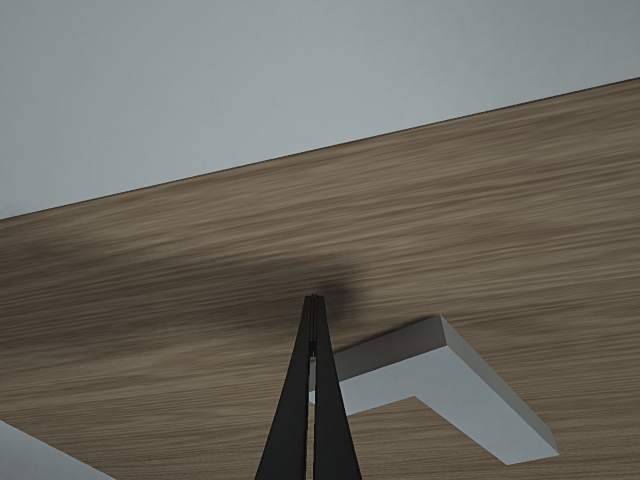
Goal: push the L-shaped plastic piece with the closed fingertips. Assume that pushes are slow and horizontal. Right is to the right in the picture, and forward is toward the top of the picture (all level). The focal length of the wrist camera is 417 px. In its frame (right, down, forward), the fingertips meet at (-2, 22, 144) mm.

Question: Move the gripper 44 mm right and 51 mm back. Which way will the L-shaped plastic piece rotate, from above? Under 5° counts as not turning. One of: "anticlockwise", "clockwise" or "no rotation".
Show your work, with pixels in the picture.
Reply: The push goes from (314, 302) to (418, 375).
In the picture, it goes mostly right.
The center of mass is at (453, 399).
The push's line passes through the center of mass.
Pushing right, through the center of mass, slides it with almost no turn.
Answer: no rotation
